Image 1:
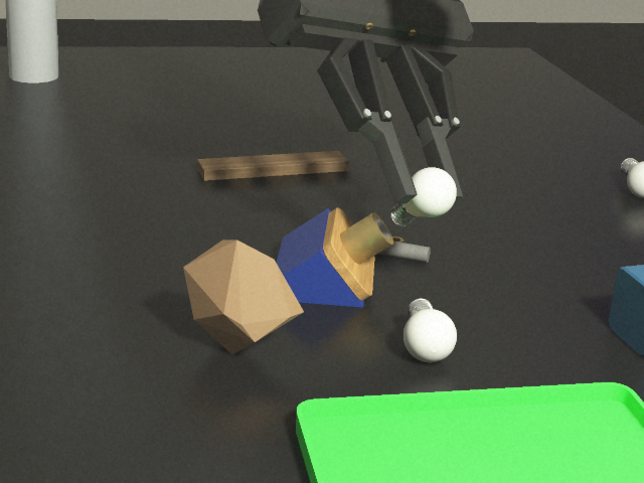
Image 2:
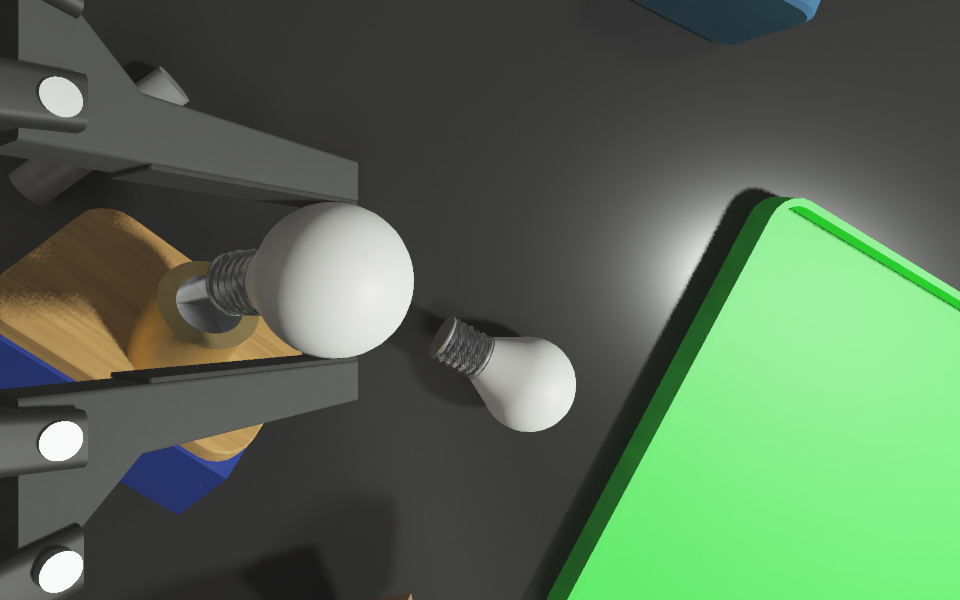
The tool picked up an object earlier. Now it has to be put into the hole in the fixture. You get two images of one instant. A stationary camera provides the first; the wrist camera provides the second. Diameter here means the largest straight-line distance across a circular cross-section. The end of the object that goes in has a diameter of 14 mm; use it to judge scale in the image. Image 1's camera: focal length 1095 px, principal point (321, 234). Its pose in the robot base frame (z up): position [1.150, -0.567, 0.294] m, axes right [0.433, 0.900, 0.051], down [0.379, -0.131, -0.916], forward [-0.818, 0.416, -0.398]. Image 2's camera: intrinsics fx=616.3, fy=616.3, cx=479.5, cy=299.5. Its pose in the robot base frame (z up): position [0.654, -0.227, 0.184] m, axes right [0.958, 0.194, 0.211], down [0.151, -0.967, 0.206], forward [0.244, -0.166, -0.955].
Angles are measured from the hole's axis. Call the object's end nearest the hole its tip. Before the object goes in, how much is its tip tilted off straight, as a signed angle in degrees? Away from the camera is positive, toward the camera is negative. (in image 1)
+29.0°
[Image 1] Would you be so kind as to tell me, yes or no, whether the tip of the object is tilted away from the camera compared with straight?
Yes
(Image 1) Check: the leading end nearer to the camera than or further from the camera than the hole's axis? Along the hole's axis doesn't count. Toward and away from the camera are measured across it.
nearer
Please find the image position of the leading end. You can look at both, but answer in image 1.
(399, 216)
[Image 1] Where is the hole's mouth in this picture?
(382, 228)
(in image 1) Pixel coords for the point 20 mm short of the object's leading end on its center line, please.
(419, 201)
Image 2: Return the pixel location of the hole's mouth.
(210, 303)
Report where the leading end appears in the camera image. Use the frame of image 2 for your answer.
(233, 283)
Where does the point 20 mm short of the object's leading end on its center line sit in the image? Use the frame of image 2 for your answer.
(295, 281)
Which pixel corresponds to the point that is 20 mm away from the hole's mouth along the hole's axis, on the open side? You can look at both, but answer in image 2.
(246, 259)
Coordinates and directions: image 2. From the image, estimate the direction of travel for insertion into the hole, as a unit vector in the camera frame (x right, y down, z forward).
[-0.64, 0.46, 0.62]
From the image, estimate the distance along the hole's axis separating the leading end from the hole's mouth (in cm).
1.24 cm
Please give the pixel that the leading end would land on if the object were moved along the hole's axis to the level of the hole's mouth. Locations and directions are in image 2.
(212, 309)
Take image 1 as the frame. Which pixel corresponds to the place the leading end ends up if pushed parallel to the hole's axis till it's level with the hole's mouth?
(381, 227)
